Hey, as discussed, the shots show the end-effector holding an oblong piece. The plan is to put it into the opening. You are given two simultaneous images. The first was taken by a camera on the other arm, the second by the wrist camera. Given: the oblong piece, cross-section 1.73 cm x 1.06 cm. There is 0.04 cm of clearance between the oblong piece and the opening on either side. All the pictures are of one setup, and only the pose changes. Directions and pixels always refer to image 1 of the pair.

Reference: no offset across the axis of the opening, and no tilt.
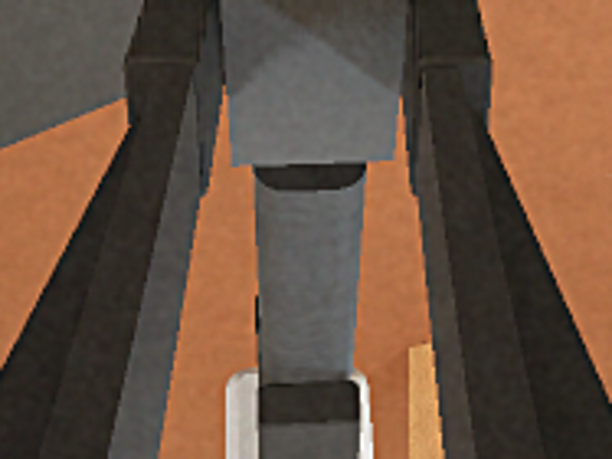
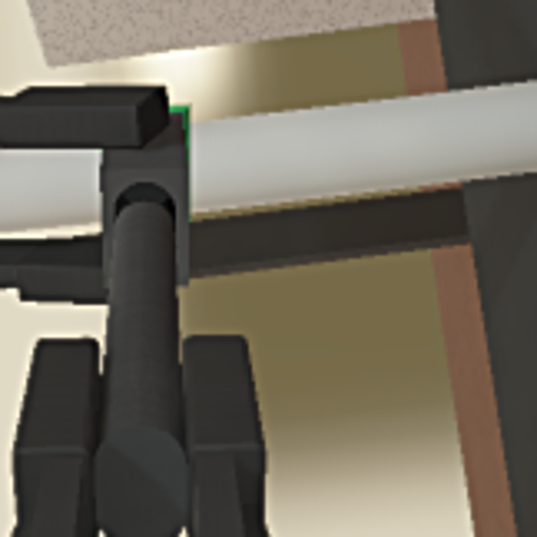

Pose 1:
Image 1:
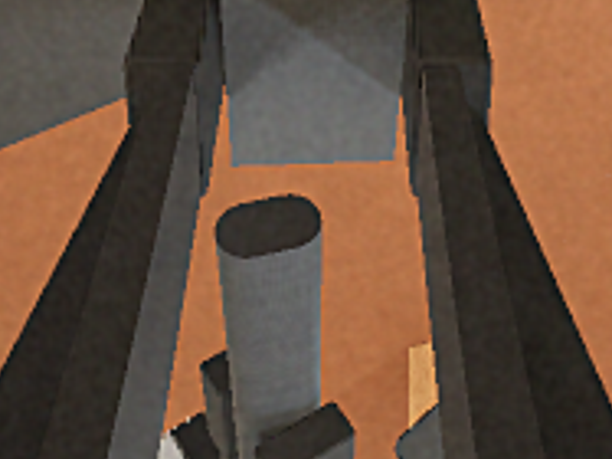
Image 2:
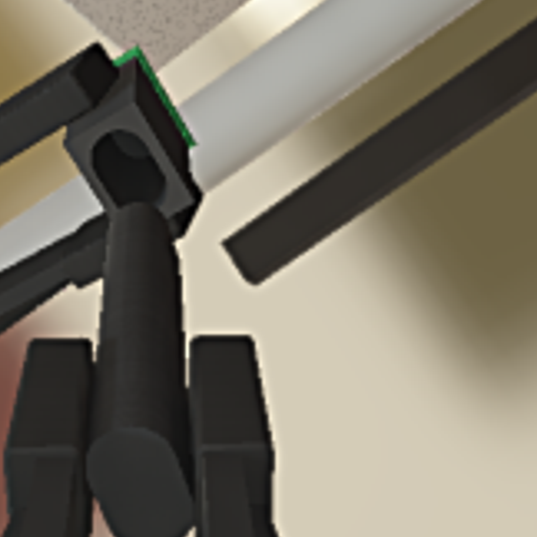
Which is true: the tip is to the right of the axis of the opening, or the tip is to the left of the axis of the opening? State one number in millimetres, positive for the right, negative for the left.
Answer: -6.6

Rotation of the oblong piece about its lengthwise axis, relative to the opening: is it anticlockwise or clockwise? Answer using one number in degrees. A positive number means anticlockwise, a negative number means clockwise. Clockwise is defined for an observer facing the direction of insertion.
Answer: -12

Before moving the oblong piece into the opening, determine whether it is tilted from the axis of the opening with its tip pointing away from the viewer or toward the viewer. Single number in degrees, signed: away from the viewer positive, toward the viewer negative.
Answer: 0

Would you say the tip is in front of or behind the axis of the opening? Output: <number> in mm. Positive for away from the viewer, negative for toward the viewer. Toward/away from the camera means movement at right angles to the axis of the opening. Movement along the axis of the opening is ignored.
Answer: -0.6

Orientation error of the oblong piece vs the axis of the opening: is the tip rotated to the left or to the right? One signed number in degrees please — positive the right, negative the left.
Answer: -1

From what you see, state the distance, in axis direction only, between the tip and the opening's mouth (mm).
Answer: 25.4 mm
